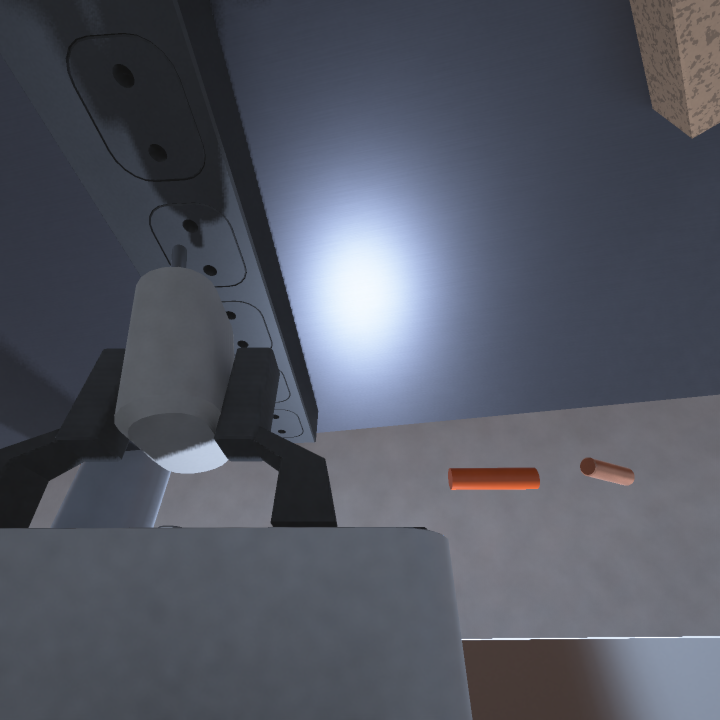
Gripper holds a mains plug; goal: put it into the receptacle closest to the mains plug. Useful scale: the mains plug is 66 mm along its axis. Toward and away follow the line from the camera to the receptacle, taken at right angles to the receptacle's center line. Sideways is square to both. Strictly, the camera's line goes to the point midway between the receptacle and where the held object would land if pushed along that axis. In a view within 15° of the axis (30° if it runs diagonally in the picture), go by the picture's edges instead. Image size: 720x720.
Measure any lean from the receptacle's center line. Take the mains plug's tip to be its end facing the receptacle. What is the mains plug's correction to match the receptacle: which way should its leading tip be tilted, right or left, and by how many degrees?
Right, 12 degrees

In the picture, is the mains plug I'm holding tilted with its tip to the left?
Yes

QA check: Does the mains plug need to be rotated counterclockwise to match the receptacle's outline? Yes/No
Yes
